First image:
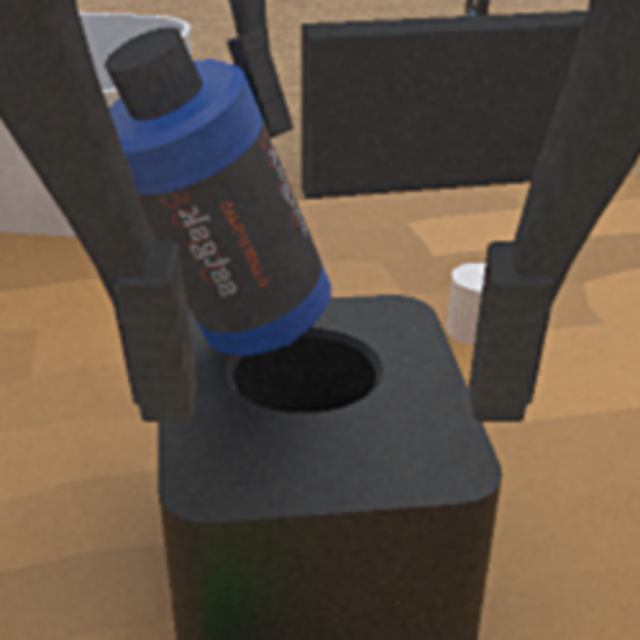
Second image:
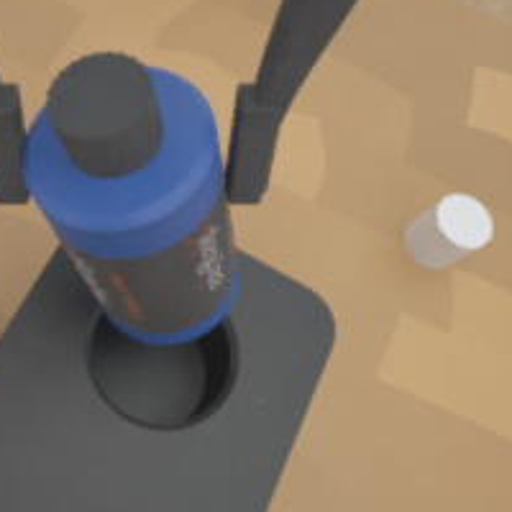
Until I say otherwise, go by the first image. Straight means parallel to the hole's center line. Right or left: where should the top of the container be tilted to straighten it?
right
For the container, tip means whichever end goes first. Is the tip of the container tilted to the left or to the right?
The tip is tilted to the right.
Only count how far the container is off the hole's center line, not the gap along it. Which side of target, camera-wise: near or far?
Far.
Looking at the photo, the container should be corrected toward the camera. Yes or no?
Yes
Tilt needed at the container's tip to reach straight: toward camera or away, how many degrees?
Toward, 6°
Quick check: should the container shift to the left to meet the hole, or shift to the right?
It should shift to the right.
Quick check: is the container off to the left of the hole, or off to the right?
It's off to the left.
